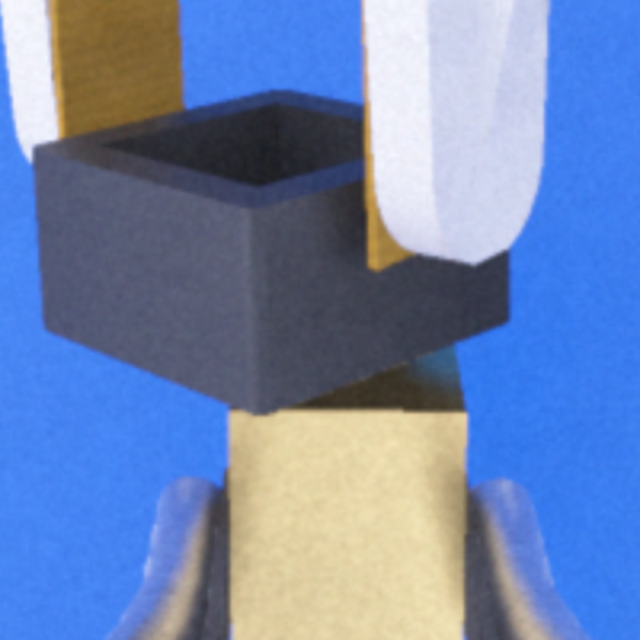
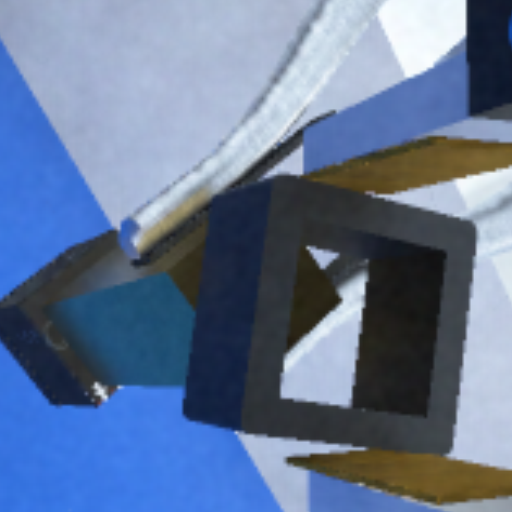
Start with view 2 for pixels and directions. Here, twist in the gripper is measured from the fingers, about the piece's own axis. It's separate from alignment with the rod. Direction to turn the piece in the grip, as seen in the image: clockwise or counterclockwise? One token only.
counterclockwise
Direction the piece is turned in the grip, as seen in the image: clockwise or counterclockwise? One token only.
clockwise
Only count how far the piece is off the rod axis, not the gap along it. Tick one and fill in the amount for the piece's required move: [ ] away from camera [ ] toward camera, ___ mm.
Toward camera, 2.6 mm
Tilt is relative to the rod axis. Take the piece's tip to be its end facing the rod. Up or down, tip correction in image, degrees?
Down 3°
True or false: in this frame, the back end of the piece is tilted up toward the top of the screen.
False
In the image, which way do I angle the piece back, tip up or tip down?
Tip down
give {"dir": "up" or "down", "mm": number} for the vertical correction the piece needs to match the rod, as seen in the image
{"dir": "up", "mm": 5.0}
